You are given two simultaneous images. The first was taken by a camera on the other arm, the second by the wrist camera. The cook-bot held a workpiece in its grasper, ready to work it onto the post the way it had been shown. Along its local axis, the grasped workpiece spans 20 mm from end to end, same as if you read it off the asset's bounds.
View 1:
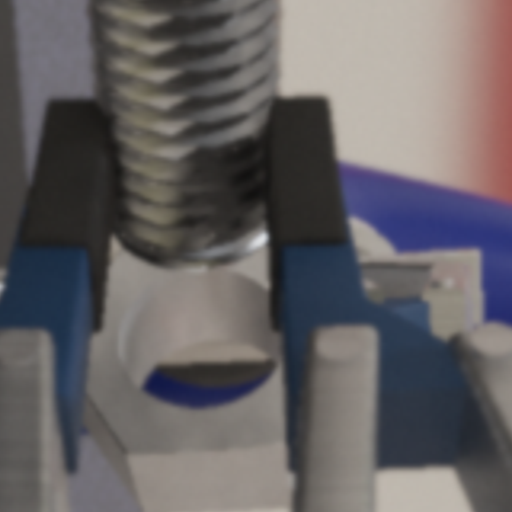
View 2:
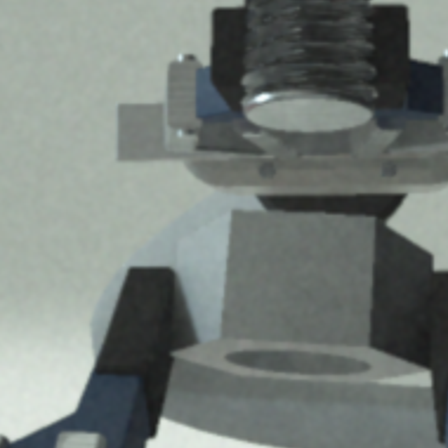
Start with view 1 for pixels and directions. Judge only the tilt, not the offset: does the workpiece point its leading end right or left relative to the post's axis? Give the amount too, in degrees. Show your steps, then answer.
Leading end at (202, 335)
20 mm back along its center line: (213, 404)
If it were straight, that would be at (206, 419)
The difference has a component of 8.7 px right
At about 6.35 px/mm, that's 8.7 / 6.35 = 1.4 mm
Its back end leans asin(1.4 / 20) = 4° that way, so its leading end points left
Answer: left, 4 degrees
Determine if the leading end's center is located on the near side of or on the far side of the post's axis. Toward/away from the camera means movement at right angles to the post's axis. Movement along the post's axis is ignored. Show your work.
View 1: leading end at (202, 335), post at (192, 215)
View 2: leading end at (306, 246), post at (309, 116)
Let g be the gap along the axis, d the offset away from view 1's camera, and s the offset to the right in view 1
s ≈ 0.7 mm
In view 1 it looks 17.8 mm out along the axis: 0.73 g - 0.68 d = 17.8
In view 2 it looks 22.4 mm out along the axis: 0.97 g - 0.26 d = 22.4
Solving: g = 22.6 mm, d = -1.9 mm
Answer: near side
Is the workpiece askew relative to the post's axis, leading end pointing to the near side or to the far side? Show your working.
Leading end at (202, 335)
20 mm back along its center line: (213, 404)
If it were straight, that would be at (206, 419)
The difference has a component of 14.2 px to the far side
At about 4.91 px/mm, that's 14.2 / 4.91 = 2.9 mm
Its back end leans asin(2.9 / 20) = 8° that way, so its leading end points to the near side
Answer: near side
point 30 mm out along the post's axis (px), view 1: (199, 359)
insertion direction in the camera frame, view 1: [0.00, -0.82, -0.58]
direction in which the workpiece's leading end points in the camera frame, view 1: [-0.06, -0.72, -0.69]
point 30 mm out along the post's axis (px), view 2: (309, 287)
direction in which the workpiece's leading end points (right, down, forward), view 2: [0.06, -0.95, 0.31]
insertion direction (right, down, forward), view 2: [-0.01, -0.99, 0.17]
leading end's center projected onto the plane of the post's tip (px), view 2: (305, 119)
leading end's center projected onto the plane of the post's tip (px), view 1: (198, 224)
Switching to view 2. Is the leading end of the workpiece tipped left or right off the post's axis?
right
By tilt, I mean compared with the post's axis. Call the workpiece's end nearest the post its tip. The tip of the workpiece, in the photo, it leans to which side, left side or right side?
right
